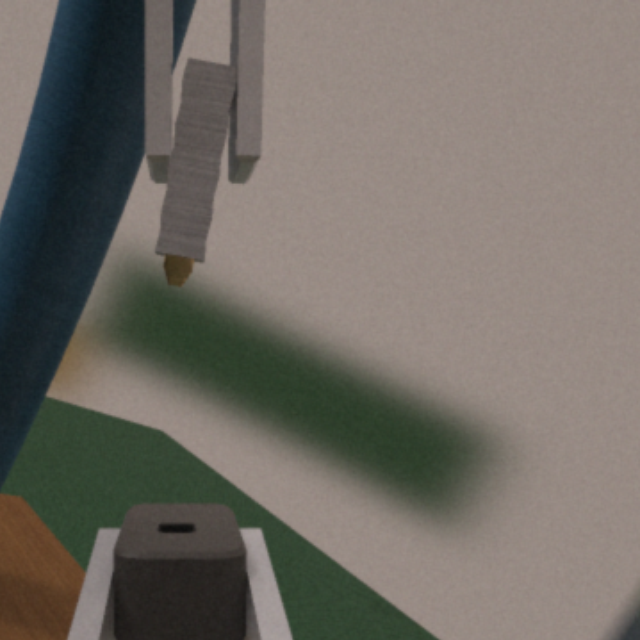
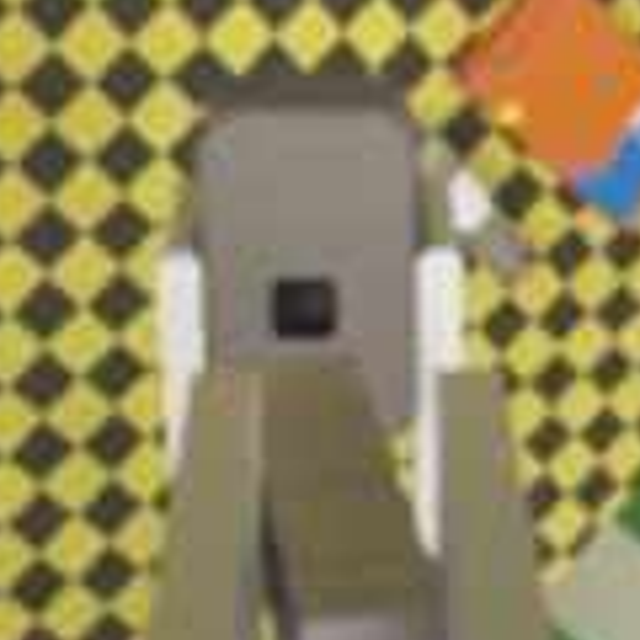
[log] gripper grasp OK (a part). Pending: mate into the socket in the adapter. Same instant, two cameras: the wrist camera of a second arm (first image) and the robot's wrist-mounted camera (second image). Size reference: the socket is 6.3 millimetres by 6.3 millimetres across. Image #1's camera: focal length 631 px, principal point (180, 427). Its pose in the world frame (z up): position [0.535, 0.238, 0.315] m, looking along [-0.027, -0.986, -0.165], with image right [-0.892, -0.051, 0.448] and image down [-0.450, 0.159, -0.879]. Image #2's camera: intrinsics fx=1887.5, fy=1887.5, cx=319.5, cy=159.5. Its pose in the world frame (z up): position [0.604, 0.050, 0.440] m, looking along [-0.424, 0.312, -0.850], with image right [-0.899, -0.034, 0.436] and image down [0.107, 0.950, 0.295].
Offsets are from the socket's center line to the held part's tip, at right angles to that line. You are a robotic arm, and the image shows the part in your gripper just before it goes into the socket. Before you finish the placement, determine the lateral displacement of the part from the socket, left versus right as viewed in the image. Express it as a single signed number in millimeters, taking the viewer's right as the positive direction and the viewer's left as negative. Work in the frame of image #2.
-1.3 mm
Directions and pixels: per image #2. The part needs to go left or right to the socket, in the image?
Right
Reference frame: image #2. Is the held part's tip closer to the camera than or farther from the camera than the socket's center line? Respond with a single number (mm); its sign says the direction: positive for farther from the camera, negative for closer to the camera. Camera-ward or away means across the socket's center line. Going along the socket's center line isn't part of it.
-10.1
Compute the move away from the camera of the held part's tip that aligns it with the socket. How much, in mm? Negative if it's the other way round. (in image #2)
10.1
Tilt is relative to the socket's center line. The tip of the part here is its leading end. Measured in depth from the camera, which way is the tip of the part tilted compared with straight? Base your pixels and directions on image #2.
Toward the camera
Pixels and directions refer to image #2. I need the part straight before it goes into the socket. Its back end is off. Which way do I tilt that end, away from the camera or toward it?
Toward the camera.
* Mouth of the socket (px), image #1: (176, 527)
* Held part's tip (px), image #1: (175, 285)
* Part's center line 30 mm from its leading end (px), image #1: (202, 122)
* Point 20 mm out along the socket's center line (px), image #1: (176, 421)
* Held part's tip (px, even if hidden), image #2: (283, 380)
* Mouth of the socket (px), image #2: (304, 308)
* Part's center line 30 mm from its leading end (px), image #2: (349, 595)
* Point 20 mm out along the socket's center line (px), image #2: (299, 380)
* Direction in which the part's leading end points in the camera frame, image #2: [-0.16, -0.34, 0.93]
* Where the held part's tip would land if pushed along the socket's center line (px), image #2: (298, 214)
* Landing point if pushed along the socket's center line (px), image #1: (175, 514)
